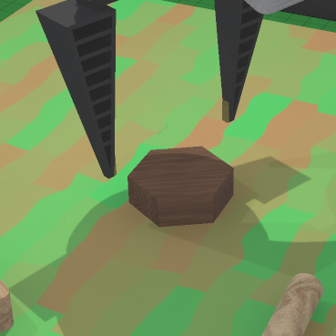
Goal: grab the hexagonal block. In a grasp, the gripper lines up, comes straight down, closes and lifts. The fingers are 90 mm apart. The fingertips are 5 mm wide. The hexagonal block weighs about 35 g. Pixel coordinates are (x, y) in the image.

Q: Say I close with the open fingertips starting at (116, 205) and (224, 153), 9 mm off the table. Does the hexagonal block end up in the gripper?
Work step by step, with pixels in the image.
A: Way in: clear.
The fingers overlap it by 11 mm from their tips.
Width at the pads: 58 mm
Once gripped, the pads press on it about 5° from head-on.
Weight: about 35 g
Center of mass: (181, 185), 11 mm horizontally from the middle of where it's gripped
The pads can hold that.
Answer: Yes
